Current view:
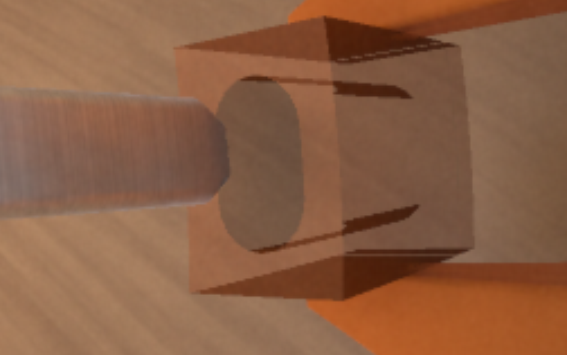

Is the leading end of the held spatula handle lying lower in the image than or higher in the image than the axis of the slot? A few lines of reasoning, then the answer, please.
Leading end at [220, 151], slot at [258, 164]
Gap along the axis ≈ 5.6 mm
Pushed straight in, it lands at [250, 149]
Its miss has a component of 15.6 px toward the top of the picture
Scale that way ≈ 11.27 px/mm
Offset = 15.6 / 11.27 = 1.4 mm
Answer: Higher
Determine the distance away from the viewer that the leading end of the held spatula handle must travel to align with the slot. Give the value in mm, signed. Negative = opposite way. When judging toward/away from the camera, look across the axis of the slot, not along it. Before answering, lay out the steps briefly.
Leading end at [220, 151], slot at [258, 164]
Gap along the axis ≈ 5.6 mm
Pushed straight in, it lands at [250, 149]
Its miss has a component of 6.6 px away from the viewer
Scale that way ≈ 8.68 px/mm
Offset = 6.6 / 8.68 = 0.8 mm
Answer: -0.8
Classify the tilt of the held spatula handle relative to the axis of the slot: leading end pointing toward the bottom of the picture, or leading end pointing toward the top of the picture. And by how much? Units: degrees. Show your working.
Leading end at [220, 151]
20 mm back along its center line: [82, 151]
If it were straight, that would be at [76, 158]
The difference has a component of 6.2 px toward the top of the picture
At about 14.06 px/mm, that's 6.2 / 14.06 = 0.4 mm
Its back end leans asin(0.4 / 20) = 1° that way, so its leading end points toward the bottom of the picture
Answer: 1° down
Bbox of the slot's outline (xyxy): [214, 75, 304, 252]
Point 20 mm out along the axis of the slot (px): [131, 174]
